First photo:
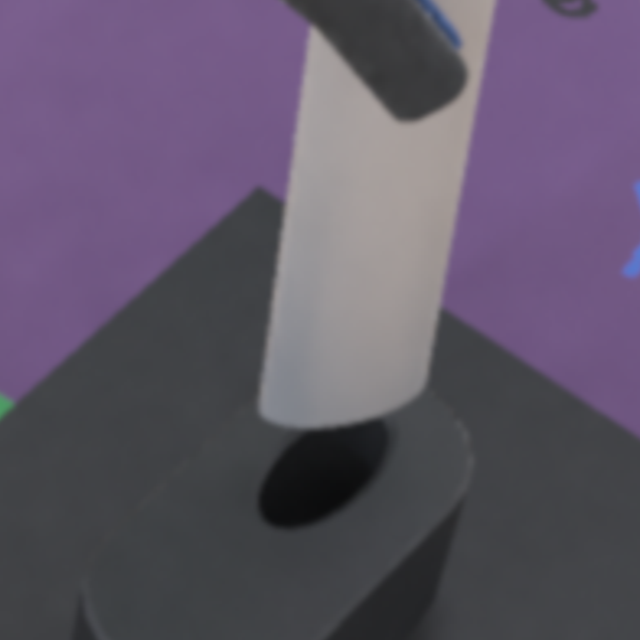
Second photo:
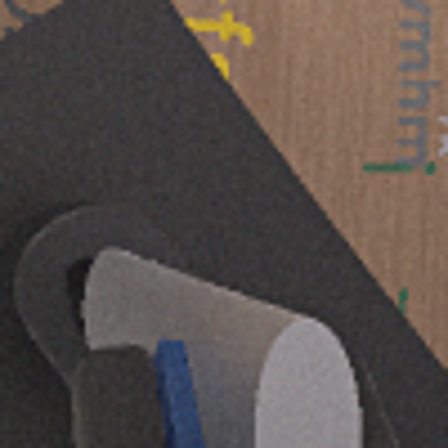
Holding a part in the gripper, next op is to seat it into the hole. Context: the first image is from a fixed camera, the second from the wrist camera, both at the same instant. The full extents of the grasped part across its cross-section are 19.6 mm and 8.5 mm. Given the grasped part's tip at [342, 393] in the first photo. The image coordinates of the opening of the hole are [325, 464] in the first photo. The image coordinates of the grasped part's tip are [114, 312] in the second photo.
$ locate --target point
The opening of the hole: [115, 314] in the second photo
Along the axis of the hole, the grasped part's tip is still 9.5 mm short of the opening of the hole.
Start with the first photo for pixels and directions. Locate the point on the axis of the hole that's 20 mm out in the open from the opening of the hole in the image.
[353, 352]

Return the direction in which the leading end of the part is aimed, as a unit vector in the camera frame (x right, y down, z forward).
[0.00, 0.69, 0.73]

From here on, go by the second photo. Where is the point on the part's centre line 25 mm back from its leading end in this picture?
[150, 335]

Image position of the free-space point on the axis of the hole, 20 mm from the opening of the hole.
[150, 327]

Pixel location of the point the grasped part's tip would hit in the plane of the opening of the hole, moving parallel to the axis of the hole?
[99, 306]

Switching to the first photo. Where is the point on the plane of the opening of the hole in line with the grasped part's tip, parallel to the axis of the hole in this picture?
[329, 445]

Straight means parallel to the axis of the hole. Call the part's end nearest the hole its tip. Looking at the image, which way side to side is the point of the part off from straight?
Right

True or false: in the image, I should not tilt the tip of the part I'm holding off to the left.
False

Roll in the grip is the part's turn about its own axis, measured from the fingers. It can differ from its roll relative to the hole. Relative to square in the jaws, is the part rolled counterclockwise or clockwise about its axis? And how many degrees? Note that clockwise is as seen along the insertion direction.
9° counterclockwise

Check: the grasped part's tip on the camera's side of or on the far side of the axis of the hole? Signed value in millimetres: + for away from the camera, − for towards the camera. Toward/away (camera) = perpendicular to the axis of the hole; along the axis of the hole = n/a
+2.8

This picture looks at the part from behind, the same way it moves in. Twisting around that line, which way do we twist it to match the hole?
Counterclockwise.

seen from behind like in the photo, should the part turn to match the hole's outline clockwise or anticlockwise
anticlockwise

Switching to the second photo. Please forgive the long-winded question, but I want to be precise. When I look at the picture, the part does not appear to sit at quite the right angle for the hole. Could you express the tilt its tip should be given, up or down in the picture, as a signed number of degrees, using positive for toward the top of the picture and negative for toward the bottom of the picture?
-2°

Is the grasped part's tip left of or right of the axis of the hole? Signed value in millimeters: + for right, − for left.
-2.4
